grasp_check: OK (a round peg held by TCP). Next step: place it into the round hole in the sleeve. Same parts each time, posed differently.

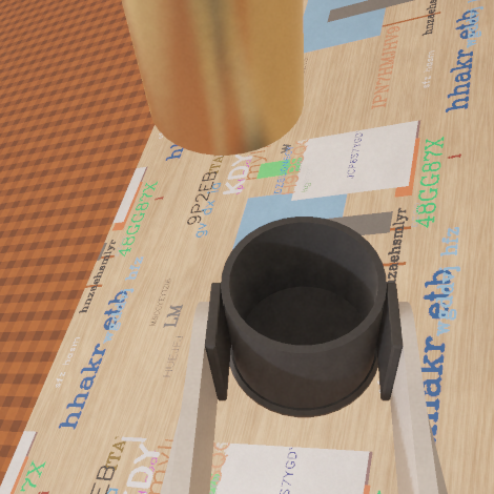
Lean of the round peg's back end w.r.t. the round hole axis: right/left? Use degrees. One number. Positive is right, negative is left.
0
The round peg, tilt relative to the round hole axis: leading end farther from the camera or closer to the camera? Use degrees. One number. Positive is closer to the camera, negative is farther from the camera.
0
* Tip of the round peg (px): (228, 106)
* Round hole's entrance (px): (303, 280)
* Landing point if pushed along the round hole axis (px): (239, 191)

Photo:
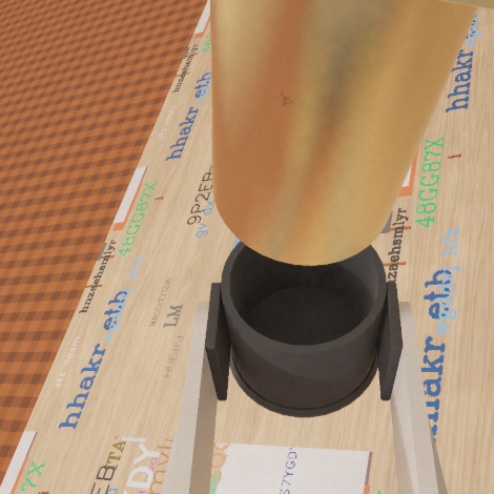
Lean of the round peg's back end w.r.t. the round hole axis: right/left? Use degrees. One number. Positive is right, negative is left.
7
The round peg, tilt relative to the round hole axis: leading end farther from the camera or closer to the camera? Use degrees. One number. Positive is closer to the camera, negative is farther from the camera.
-7
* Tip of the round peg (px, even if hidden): (302, 191)
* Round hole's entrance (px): (303, 280)
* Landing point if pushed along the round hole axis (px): (303, 289)

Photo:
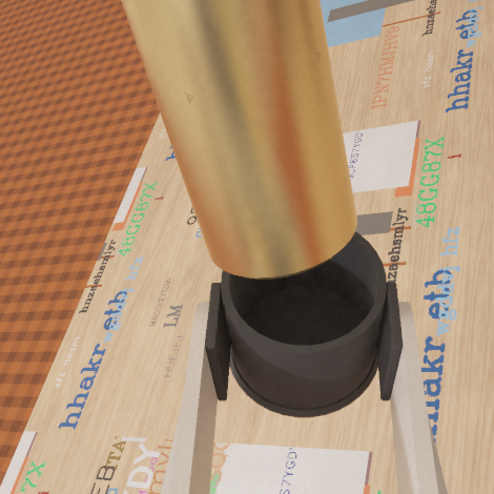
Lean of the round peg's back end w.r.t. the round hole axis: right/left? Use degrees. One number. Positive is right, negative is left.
-10
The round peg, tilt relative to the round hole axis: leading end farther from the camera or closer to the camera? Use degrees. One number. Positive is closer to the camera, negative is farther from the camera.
19
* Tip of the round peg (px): (283, 237)
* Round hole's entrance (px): (303, 280)
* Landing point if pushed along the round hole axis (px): (285, 266)

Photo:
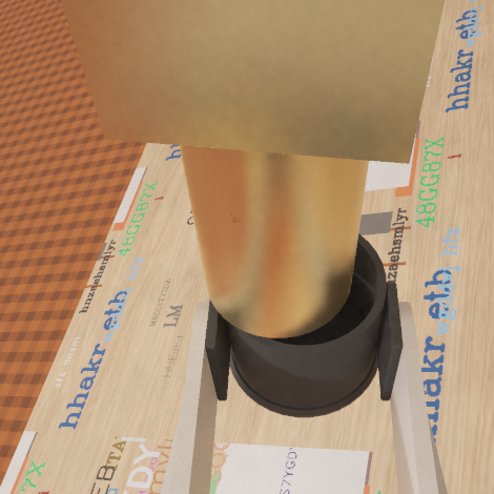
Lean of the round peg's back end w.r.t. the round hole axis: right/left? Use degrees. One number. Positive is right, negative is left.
1
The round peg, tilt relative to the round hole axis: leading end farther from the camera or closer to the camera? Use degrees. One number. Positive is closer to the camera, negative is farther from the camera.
0
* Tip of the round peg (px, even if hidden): (279, 278)
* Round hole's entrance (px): (303, 280)
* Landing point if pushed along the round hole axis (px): (279, 280)

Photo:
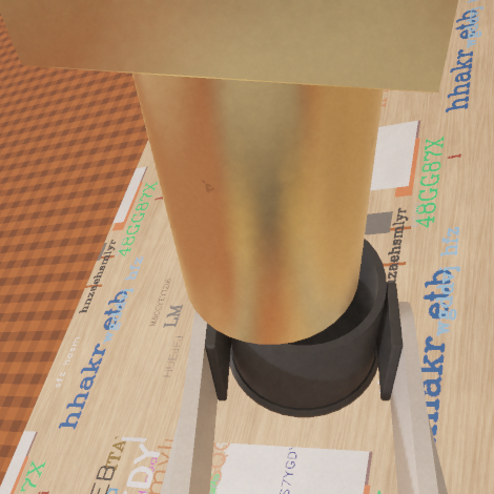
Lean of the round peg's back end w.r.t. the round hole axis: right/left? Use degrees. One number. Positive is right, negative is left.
1
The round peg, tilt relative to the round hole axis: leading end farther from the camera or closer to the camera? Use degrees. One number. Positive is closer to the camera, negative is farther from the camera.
1
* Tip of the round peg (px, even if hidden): (272, 274)
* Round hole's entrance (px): (303, 280)
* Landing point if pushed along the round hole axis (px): (276, 329)

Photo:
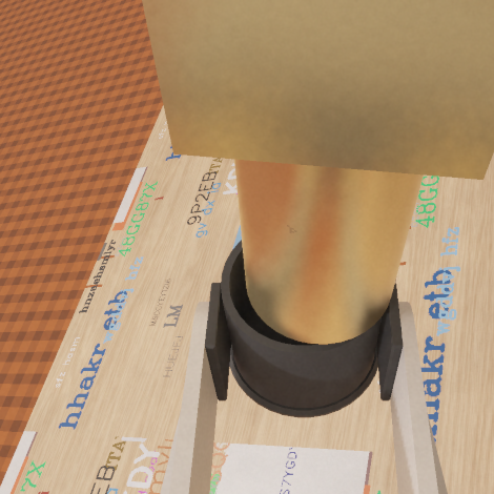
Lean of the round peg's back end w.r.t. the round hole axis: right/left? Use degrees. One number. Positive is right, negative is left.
2
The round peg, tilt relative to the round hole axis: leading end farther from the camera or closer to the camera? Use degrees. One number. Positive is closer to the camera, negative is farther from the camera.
-1
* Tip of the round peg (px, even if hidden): (319, 282)
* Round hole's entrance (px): (303, 280)
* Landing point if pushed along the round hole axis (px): (319, 284)

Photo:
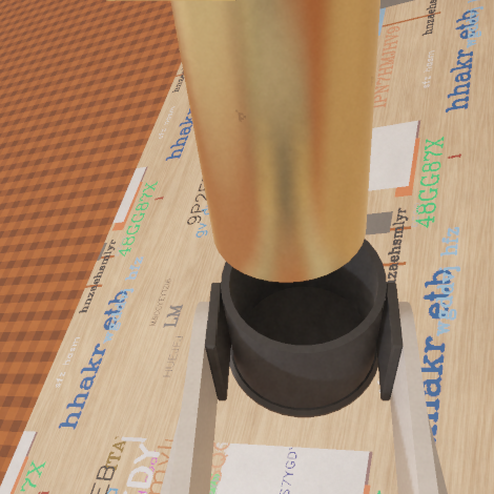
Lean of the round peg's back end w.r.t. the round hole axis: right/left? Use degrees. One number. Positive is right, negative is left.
-1
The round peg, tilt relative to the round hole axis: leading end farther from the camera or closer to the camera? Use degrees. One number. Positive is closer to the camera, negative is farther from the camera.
8
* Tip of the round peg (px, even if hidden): (289, 231)
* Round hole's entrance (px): (303, 280)
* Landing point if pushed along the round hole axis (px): (290, 264)

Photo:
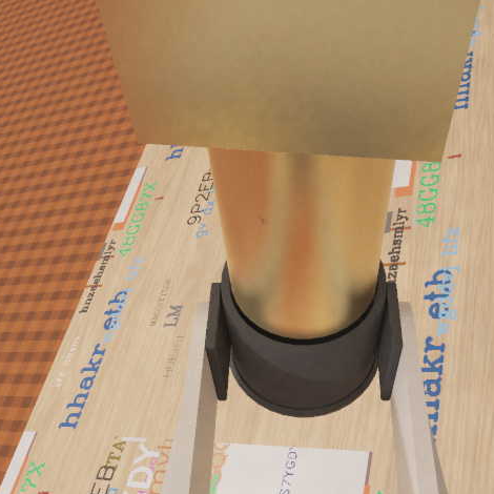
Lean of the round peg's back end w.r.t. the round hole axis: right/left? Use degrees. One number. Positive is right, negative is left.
0
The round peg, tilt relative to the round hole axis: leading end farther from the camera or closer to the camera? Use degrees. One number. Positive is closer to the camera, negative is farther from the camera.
0
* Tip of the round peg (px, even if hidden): (303, 279)
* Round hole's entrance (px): (303, 280)
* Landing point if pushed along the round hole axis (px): (303, 280)
